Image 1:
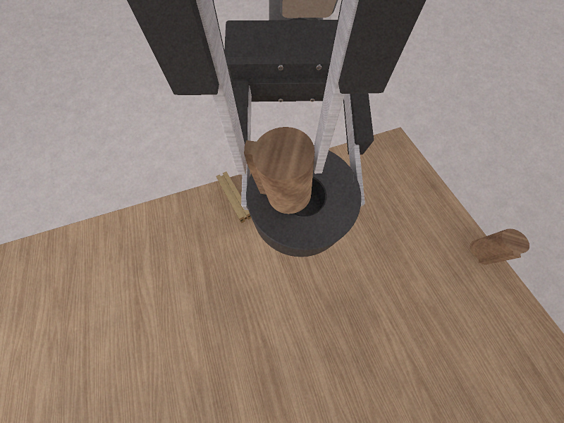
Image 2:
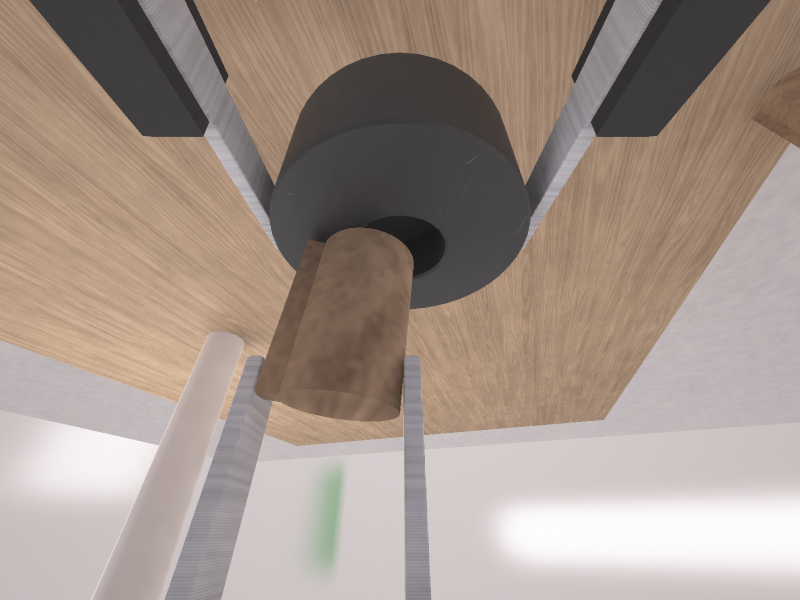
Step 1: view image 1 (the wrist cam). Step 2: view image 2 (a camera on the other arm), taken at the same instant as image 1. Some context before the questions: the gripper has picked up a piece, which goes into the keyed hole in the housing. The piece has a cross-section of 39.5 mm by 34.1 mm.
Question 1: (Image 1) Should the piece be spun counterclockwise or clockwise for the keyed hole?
Counterclockwise
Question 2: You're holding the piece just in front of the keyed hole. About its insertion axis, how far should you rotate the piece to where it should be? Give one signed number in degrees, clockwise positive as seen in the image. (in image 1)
-14.0°
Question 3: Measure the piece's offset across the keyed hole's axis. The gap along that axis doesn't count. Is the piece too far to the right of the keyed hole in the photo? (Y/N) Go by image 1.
N
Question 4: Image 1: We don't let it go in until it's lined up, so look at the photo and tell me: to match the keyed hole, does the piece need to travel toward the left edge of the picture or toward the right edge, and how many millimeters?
Toward the right edge, 11.4 mm
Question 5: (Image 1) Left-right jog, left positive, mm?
-11.4 mm
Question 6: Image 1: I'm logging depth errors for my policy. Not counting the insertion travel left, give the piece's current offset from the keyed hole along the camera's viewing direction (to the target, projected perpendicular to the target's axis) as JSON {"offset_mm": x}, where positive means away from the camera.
{"offset_mm": -2.6}
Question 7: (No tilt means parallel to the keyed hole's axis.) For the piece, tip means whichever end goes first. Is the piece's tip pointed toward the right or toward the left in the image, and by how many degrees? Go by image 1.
Toward the right, 5.5°
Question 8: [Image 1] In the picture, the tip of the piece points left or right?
right
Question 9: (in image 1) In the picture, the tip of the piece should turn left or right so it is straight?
left
